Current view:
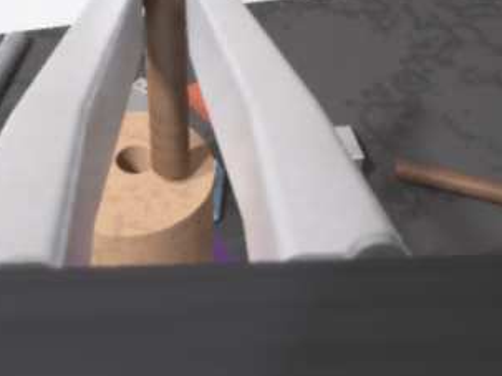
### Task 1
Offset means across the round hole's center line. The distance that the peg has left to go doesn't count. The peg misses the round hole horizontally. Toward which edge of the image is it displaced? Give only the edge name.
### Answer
right
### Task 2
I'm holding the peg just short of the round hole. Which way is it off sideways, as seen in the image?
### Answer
Right.
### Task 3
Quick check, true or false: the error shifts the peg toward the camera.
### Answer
True
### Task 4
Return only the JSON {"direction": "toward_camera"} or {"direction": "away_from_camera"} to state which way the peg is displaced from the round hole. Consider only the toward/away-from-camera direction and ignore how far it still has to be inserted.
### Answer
{"direction": "toward_camera"}
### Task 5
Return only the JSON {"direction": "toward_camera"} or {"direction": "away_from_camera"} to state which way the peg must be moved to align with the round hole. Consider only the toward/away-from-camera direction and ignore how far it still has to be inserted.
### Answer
{"direction": "away_from_camera"}
